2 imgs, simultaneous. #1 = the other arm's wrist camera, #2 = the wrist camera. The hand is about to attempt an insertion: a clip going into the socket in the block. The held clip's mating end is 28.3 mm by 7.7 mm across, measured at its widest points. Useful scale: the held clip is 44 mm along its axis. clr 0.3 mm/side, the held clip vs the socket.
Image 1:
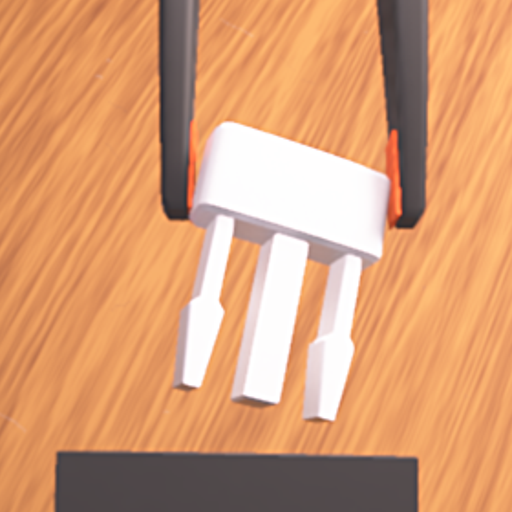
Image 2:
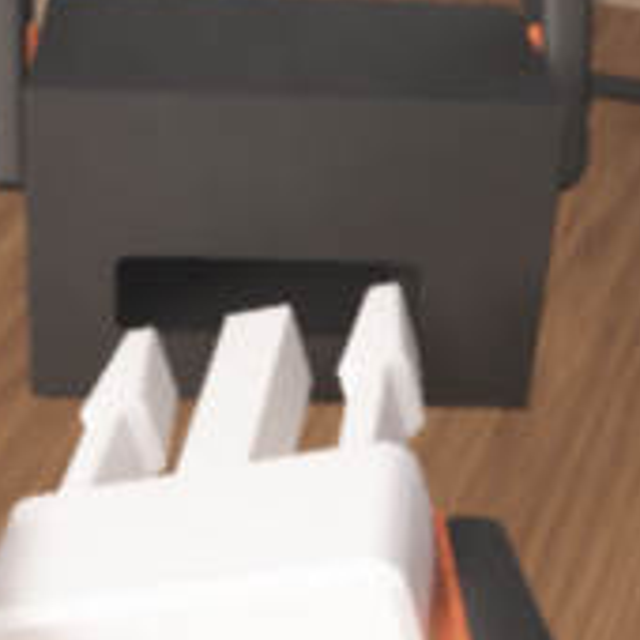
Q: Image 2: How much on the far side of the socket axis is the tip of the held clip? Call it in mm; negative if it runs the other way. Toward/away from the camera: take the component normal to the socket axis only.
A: -0.2

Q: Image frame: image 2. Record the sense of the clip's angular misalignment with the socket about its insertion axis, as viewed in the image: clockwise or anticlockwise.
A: anticlockwise

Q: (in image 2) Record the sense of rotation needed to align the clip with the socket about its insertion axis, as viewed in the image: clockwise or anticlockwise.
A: clockwise

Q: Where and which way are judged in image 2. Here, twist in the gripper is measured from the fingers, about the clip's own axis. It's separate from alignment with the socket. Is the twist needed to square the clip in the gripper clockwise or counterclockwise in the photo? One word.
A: clockwise

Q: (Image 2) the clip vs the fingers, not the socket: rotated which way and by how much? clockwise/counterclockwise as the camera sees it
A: counterclockwise, 16°

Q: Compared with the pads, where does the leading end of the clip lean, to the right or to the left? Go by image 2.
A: right

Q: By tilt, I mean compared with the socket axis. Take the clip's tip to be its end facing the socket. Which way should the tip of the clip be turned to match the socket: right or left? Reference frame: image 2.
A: Left
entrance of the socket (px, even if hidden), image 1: [252, 465]
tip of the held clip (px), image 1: [253, 403]
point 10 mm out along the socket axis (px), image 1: [253, 402]
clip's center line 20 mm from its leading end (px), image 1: [276, 286]
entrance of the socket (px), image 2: [266, 297]
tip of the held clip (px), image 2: [270, 346]
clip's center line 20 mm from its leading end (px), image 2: [236, 467]
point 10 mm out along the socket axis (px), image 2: [271, 349]
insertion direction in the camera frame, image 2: [-0.01, -0.55, 0.84]
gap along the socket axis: 9.8 mm
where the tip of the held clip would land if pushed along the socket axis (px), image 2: [266, 295]
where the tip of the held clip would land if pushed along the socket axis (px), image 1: [252, 465]
